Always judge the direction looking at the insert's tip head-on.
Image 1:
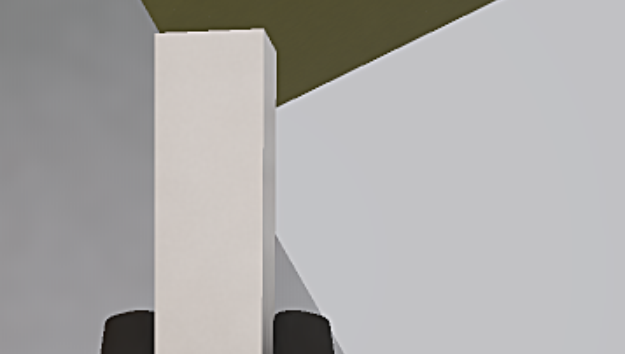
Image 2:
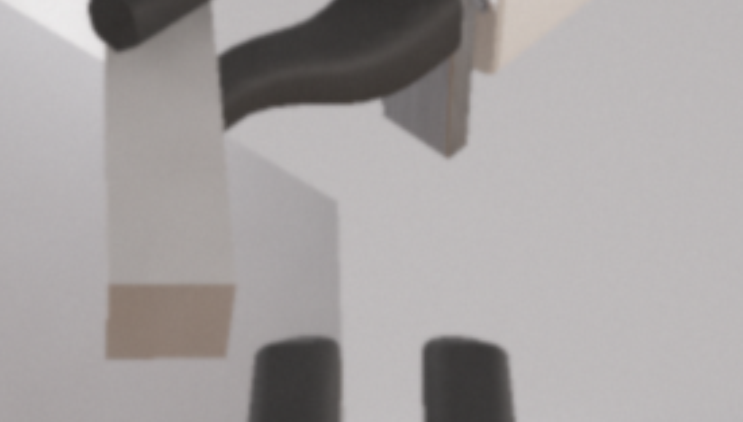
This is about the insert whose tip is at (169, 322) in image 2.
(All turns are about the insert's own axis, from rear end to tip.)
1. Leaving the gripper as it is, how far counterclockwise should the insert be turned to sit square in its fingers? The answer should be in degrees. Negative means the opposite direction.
11
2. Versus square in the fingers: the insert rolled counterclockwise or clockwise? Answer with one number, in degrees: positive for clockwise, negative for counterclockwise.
11
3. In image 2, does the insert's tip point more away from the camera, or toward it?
Toward
